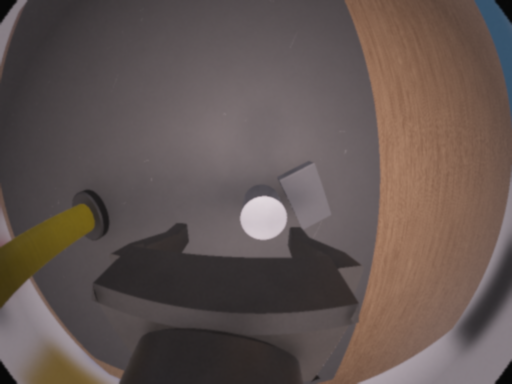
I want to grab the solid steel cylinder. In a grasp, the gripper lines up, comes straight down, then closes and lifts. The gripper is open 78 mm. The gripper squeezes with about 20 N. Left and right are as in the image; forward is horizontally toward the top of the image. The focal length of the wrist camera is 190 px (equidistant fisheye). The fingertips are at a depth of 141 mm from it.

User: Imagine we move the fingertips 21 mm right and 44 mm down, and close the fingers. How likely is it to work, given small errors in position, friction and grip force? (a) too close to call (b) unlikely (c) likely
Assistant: b

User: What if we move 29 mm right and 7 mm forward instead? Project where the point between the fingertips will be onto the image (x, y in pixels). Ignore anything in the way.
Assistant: (276, 228)

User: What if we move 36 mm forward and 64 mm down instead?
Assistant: (241, 176)

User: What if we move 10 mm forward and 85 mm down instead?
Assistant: (242, 194)

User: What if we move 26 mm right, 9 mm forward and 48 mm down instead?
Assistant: (267, 205)

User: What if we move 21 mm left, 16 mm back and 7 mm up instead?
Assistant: (210, 257)

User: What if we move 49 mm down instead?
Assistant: (241, 213)

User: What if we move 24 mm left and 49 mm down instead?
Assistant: (217, 213)

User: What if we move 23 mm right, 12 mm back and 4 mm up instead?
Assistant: (268, 252)
